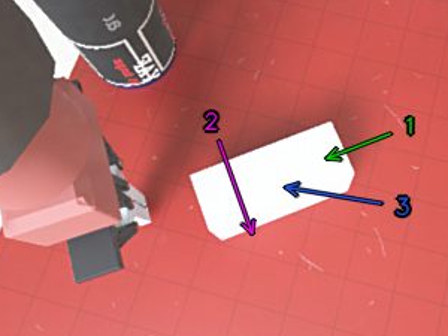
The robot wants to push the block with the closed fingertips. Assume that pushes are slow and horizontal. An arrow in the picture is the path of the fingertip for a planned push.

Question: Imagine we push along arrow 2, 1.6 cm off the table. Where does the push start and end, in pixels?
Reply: From (218, 140) to (252, 233)

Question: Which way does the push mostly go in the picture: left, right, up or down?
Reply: down

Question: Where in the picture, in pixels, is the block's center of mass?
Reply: (274, 183)

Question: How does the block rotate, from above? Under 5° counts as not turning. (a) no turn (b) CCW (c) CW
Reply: b
